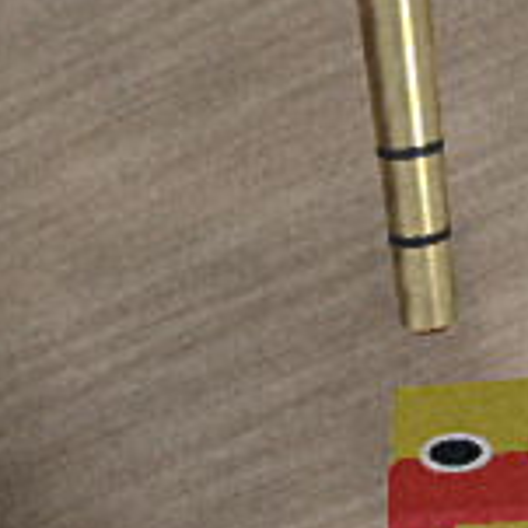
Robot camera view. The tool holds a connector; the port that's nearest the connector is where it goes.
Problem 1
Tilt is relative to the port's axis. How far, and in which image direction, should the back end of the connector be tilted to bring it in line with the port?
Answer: 2.6° to the right

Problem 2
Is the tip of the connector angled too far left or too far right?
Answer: Too far right

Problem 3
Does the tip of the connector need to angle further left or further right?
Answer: Further left

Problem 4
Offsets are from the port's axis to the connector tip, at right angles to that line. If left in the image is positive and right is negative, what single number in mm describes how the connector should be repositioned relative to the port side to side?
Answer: -2.1 mm

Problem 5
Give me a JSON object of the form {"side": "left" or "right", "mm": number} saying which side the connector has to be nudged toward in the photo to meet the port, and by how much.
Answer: {"side": "right", "mm": 2.1}

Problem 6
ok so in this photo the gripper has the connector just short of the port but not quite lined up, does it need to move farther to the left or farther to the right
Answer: farther to the right

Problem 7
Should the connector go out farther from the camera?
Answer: Yes

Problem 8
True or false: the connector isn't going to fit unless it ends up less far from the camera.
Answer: False
